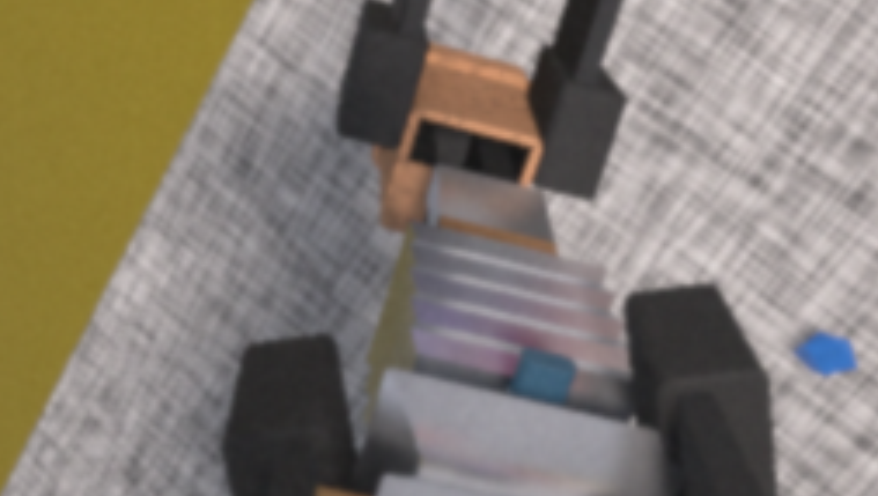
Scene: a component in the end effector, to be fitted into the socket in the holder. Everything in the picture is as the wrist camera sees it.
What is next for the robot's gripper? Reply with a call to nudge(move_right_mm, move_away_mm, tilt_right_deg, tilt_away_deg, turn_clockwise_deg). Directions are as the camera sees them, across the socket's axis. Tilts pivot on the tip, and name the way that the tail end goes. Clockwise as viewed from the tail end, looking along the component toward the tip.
nudge(-1.3, -2.1, 1, -4, 0)

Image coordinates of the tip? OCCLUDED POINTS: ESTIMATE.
[474, 221]

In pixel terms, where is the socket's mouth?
[459, 184]

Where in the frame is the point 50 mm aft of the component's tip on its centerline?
[501, 459]

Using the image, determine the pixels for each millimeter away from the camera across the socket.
6.1

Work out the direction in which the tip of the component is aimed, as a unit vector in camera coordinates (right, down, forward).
[0.02, -0.34, 0.94]

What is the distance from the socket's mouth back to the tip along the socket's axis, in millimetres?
9 mm

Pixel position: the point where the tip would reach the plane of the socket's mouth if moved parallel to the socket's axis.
[470, 195]

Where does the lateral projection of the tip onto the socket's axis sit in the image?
[463, 210]

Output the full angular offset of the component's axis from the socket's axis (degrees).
4°
